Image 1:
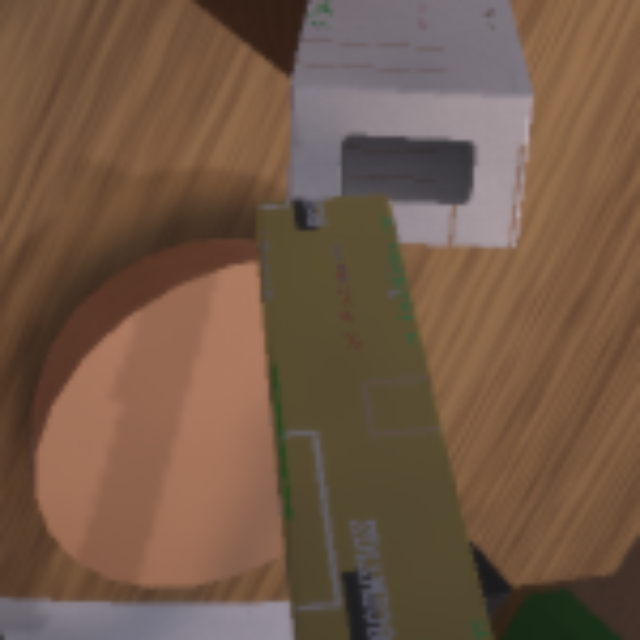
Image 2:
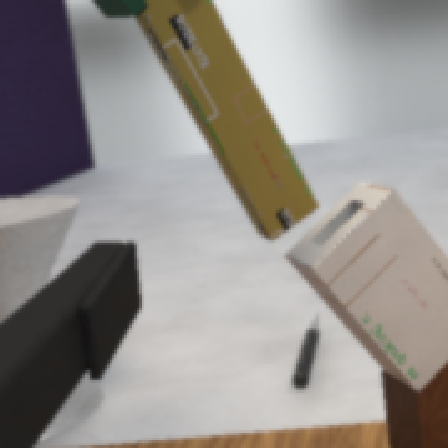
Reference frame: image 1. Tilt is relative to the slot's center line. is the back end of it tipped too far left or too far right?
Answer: right
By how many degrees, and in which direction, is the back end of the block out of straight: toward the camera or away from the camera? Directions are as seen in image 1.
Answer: 10°, away from the camera
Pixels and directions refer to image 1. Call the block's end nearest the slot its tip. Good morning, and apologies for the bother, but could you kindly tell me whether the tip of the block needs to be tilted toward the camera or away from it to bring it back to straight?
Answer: Away
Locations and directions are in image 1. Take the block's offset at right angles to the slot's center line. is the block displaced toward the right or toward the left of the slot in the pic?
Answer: toward the left
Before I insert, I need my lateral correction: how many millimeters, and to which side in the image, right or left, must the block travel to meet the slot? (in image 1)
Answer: 9.6 mm, right
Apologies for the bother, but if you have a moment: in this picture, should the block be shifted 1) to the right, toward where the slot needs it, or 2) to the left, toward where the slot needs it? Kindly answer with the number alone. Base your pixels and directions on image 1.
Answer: 1
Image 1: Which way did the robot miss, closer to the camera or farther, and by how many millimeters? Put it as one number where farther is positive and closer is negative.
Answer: +2.3 mm
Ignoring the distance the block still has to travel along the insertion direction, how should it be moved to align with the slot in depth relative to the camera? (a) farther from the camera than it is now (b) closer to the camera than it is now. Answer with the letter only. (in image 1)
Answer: b
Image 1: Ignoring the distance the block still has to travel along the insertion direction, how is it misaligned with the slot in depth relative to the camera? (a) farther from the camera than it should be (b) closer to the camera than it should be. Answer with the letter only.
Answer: a
